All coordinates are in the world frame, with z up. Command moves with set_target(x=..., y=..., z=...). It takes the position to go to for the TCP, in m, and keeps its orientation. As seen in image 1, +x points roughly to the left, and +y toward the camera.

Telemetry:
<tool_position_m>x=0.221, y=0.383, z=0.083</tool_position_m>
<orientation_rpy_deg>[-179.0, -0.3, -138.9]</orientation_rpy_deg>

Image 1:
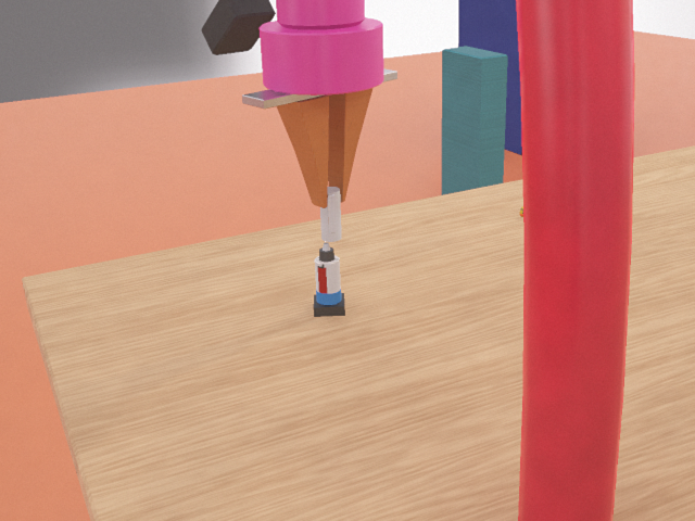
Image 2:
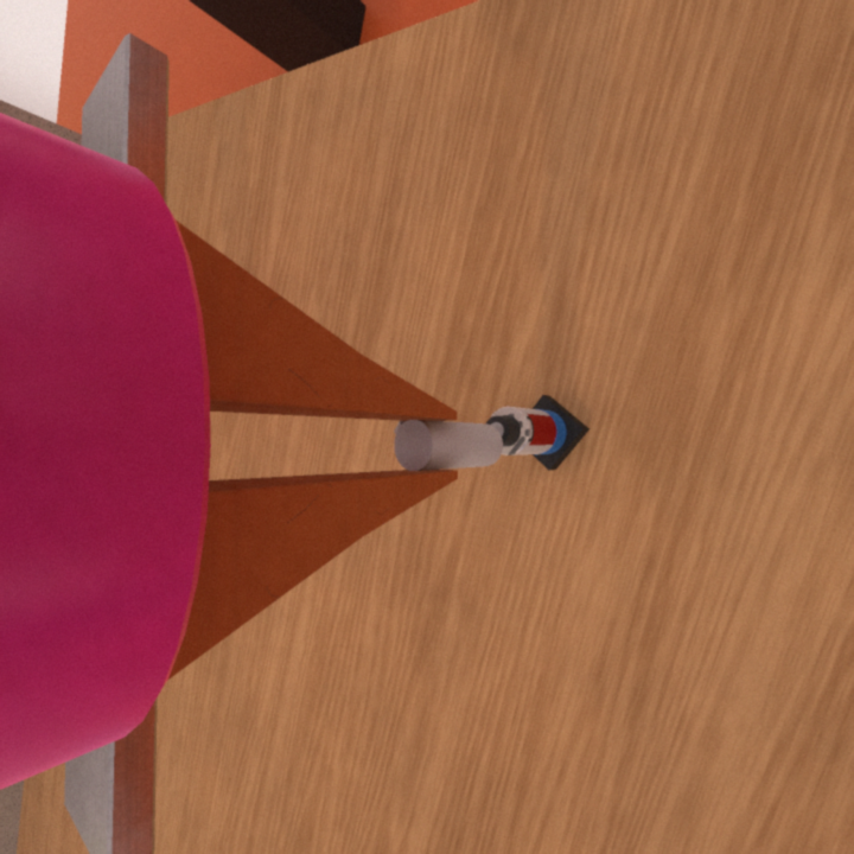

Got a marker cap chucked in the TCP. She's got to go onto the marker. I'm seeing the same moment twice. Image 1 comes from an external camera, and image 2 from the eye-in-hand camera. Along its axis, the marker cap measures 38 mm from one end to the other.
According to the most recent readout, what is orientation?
[-179.0, -0.3, -138.9]
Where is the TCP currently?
x=0.221, y=0.383, z=0.083
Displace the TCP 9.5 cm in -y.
set_target(x=0.221, y=0.288, z=0.083)
